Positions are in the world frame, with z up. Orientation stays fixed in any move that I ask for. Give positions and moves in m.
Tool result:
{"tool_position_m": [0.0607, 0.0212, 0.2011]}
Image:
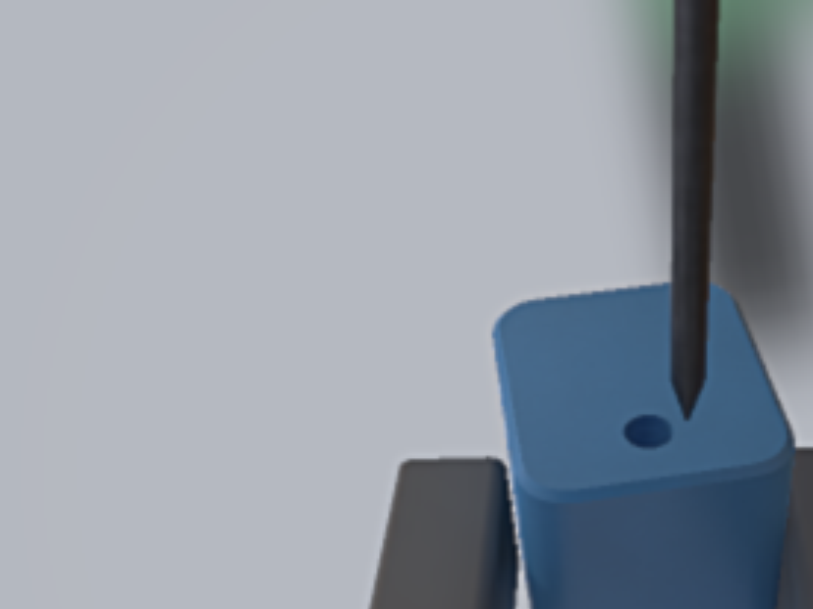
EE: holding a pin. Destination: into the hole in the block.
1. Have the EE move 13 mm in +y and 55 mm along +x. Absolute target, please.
[0.1157, 0.0342, 0.2011]
